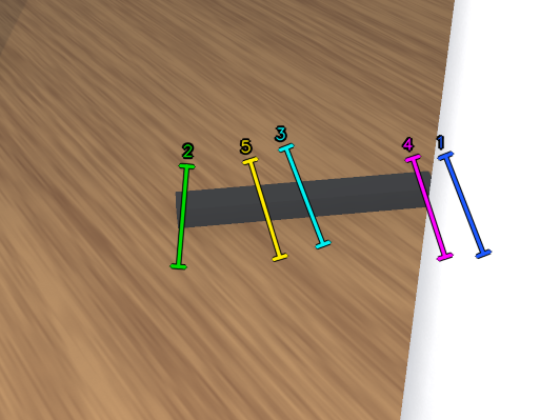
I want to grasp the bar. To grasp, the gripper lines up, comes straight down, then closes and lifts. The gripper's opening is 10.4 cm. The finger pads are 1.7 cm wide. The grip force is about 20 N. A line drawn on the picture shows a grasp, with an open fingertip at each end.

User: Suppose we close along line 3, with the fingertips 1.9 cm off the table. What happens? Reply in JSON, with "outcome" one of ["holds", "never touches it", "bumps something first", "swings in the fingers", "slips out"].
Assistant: {"outcome": "never touches it"}
